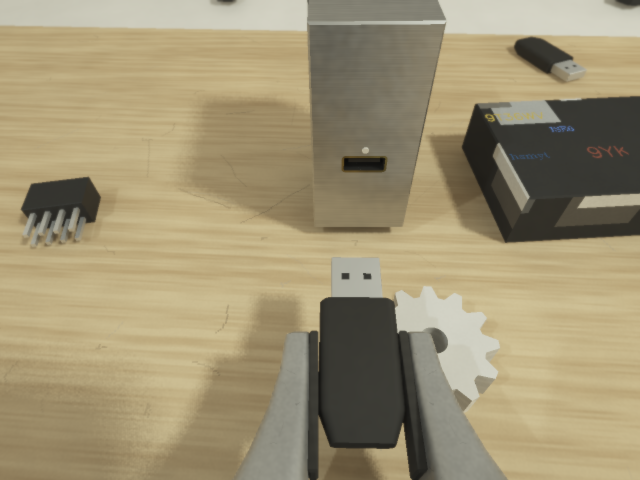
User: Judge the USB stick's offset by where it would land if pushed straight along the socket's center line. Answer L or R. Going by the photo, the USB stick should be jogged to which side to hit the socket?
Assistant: R
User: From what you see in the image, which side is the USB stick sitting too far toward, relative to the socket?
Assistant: The left
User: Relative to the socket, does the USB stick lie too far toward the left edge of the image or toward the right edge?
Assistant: It lies too far toward the left edge.
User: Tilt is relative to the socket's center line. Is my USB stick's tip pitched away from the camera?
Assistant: No.
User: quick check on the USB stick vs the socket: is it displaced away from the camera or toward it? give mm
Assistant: away from the camera, 1 mm
